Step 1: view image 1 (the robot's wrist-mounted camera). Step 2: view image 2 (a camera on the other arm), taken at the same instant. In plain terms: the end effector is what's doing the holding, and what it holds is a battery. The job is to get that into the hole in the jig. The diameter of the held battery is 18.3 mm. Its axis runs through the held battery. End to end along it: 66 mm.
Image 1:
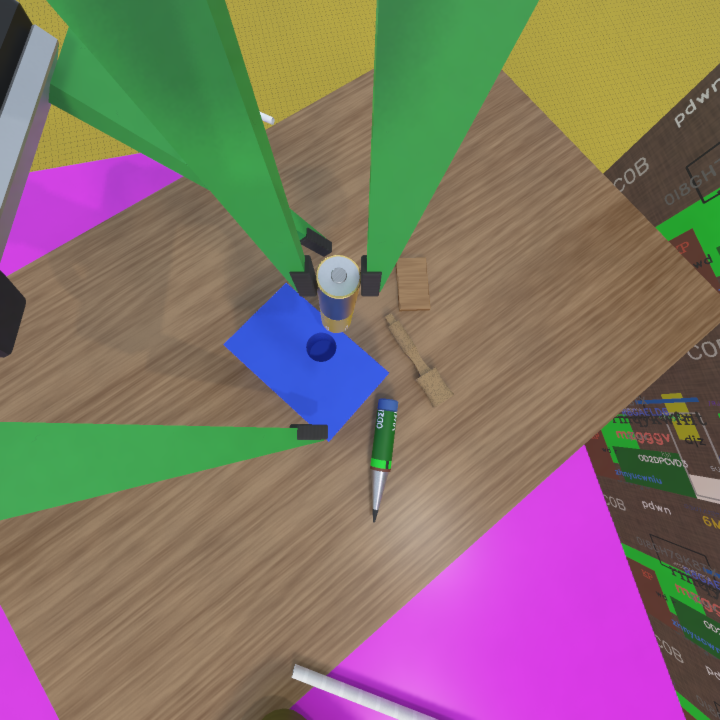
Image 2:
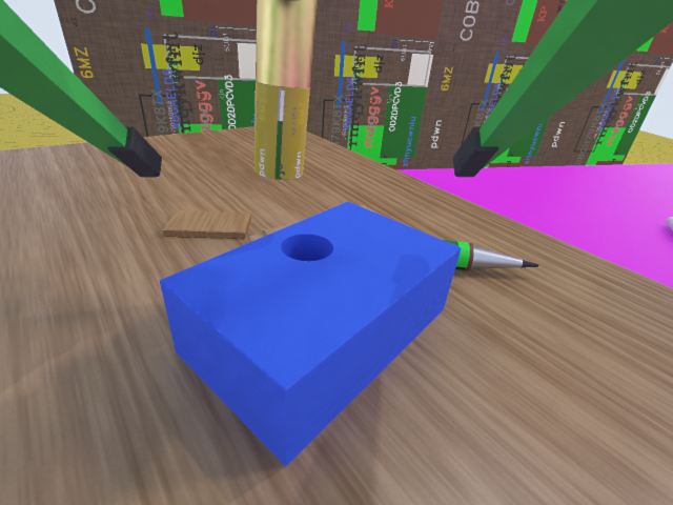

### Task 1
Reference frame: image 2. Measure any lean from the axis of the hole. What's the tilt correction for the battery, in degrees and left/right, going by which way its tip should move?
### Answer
3° right

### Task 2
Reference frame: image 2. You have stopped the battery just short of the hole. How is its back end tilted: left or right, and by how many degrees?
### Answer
Right, 3°

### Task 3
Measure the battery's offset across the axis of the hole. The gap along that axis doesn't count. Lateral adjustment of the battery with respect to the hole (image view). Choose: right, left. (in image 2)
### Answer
Right

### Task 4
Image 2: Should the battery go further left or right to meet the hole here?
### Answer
right

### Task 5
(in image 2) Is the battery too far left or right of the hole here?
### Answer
left

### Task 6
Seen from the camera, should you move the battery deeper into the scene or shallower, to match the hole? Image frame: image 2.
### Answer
Shallower

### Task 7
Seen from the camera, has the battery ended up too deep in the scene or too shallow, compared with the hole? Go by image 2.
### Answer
Too deep

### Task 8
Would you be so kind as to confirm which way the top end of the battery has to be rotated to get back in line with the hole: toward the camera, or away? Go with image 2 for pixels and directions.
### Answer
Toward

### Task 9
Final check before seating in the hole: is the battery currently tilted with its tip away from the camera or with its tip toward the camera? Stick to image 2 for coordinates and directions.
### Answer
It is tilted with its tip 3° toward the camera.

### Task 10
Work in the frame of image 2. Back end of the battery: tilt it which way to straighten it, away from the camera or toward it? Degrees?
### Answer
Toward the camera, 3°
